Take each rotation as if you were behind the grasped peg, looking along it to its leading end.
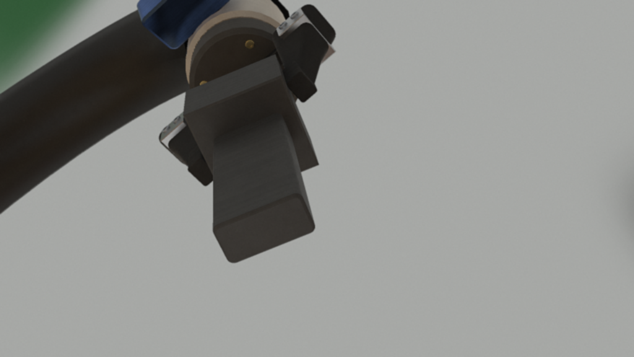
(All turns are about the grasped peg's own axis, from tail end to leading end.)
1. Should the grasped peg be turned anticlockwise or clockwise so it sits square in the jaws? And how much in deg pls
19.3 degrees clockwise
